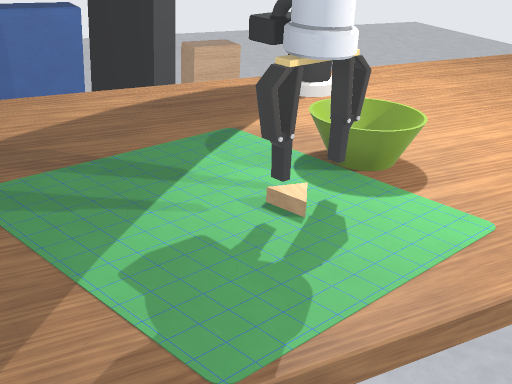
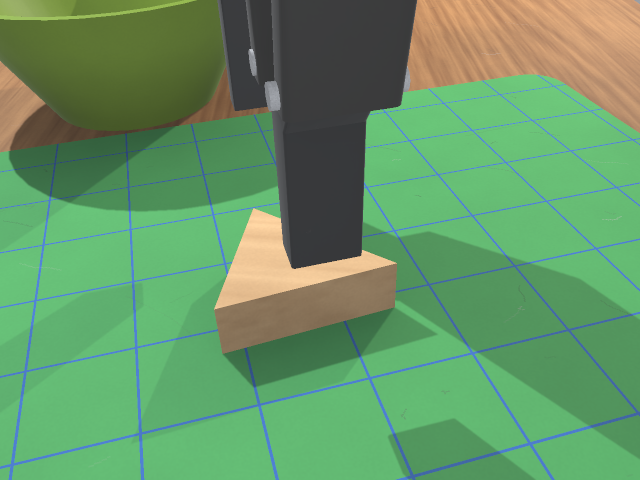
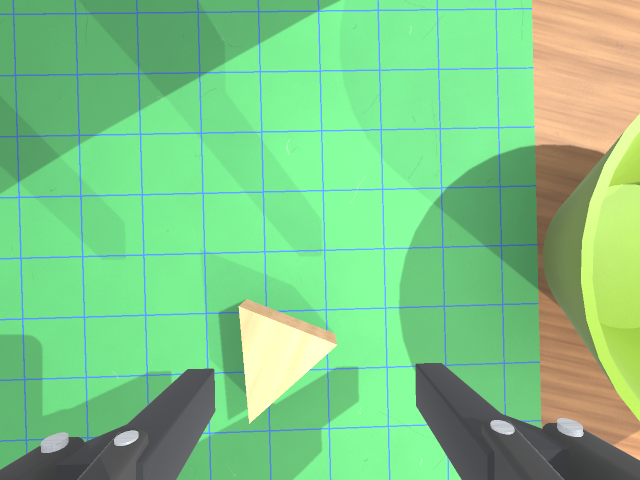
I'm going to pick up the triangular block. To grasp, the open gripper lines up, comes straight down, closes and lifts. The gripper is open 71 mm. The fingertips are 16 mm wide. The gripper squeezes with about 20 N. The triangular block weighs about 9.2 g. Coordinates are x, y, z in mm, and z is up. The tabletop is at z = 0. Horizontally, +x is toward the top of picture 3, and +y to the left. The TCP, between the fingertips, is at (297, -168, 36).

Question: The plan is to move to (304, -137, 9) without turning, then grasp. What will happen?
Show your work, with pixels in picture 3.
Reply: Open fingertips: (161, 347) and (324, 343)
Their height above the table: 9 mm
Way in: a finger hits the triangular block at (337, 344).
Answer: A finger hits the triangular block on the way in.

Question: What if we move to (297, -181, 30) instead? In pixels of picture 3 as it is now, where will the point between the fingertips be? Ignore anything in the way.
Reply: (350, 381)

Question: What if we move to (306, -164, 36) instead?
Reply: (305, 363)

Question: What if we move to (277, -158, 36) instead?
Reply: (288, 444)

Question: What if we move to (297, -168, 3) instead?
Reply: (315, 354)
